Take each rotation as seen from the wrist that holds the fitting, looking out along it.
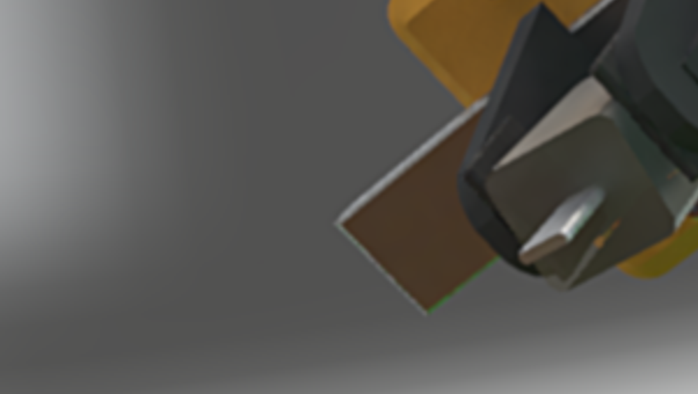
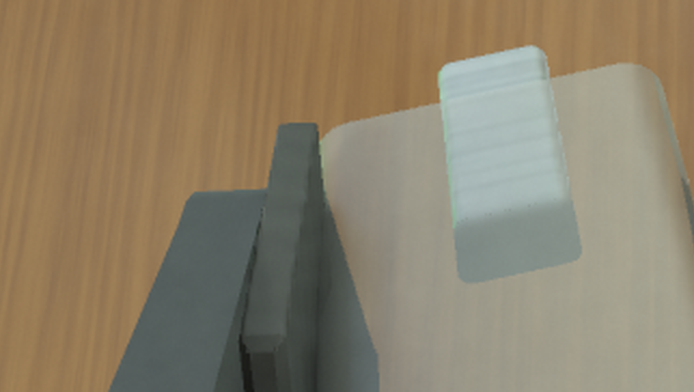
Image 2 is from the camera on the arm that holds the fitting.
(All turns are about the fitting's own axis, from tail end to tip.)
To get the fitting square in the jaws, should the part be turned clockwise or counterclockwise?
clockwise

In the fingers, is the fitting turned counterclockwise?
yes
